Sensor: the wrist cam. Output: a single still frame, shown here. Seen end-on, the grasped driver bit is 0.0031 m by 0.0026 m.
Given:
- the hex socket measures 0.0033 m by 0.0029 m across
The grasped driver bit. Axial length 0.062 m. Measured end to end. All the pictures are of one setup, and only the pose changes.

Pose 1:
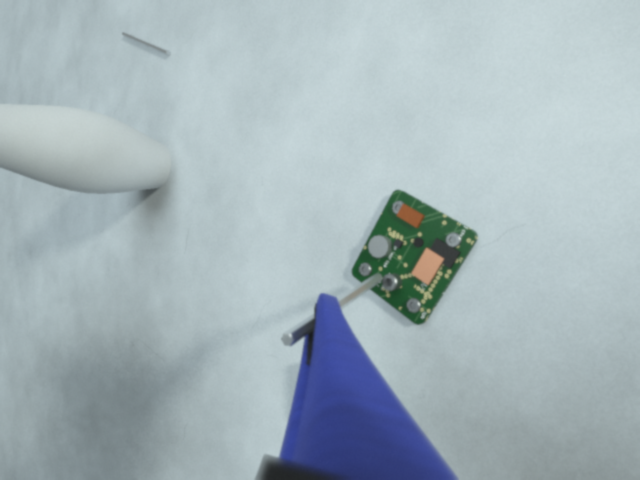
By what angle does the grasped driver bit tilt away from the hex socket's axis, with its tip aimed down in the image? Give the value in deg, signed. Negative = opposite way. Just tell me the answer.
-10

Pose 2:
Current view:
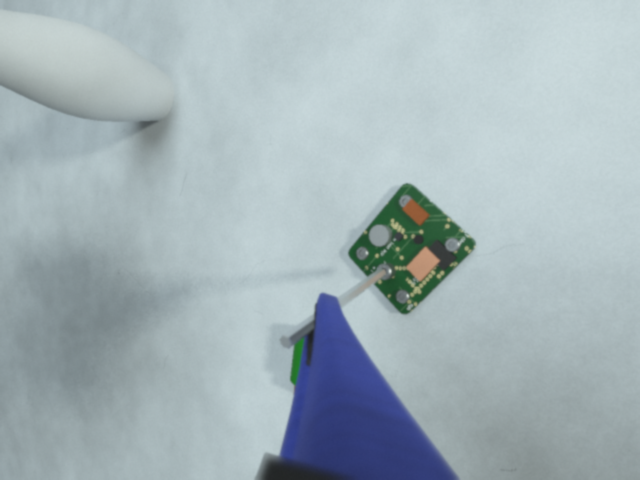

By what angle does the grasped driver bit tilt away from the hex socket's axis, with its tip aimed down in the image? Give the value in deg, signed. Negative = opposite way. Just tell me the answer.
-9
